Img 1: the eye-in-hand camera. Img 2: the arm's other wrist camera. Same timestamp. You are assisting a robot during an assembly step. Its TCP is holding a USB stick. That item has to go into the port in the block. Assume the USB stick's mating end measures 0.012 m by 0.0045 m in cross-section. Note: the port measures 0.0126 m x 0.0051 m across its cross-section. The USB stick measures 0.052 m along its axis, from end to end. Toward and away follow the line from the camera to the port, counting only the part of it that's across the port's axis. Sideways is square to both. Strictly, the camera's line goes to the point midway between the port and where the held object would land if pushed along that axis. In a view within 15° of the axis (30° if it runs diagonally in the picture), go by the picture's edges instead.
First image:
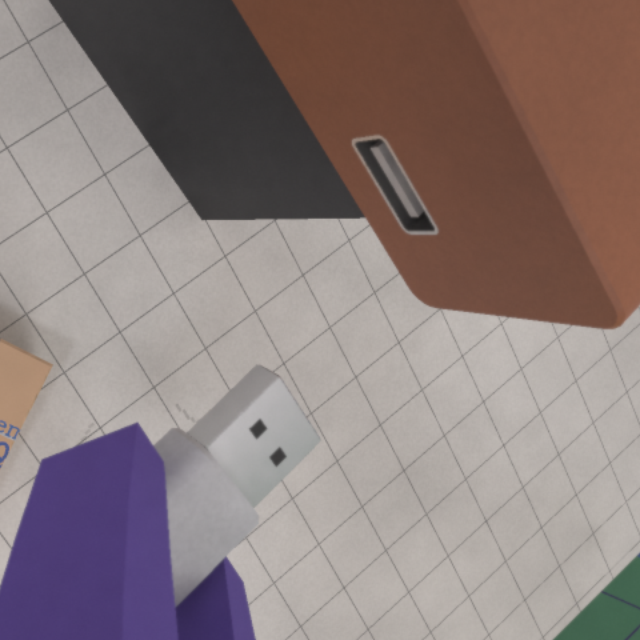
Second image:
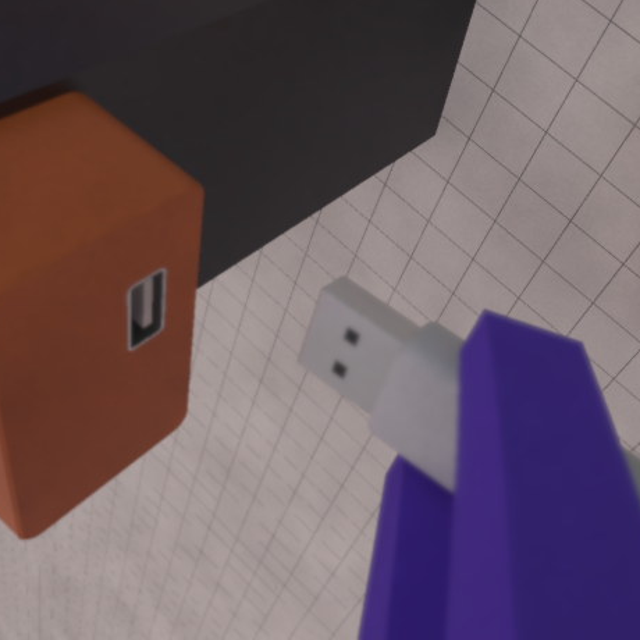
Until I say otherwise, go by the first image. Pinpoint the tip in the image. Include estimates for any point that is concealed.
(290, 402)
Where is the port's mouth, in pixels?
(395, 186)
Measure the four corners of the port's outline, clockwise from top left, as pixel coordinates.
(353, 142), (382, 137), (437, 231), (406, 231)
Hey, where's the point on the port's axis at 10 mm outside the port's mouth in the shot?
(334, 243)
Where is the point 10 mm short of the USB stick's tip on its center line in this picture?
(231, 460)
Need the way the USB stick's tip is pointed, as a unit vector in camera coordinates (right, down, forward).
[0.72, -0.67, 0.16]
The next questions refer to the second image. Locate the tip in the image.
(319, 319)
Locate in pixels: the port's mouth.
(146, 310)
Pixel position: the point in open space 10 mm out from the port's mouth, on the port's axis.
(199, 355)
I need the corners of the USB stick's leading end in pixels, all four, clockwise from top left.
(320, 288), (343, 273), (318, 347), (295, 363)
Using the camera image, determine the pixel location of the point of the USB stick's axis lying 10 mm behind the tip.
(385, 365)
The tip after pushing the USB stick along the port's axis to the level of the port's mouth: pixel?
(188, 215)
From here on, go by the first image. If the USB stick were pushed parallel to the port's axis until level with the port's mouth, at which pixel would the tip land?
(415, 279)
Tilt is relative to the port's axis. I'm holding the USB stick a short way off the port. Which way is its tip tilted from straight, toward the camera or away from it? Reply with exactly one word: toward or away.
toward
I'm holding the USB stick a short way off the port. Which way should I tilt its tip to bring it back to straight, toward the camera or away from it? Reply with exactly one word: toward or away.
away
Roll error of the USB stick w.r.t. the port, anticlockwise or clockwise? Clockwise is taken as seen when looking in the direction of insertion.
Clockwise
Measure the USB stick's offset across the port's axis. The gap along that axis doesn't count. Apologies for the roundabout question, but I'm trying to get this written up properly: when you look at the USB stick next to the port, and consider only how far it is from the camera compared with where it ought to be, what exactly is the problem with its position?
It's too far from the camera
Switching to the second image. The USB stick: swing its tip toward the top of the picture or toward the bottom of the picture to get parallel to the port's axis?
Up
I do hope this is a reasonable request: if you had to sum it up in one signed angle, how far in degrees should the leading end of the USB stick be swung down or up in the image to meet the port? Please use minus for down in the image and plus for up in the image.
+3°
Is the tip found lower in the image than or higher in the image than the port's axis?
Higher
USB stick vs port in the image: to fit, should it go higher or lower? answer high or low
low
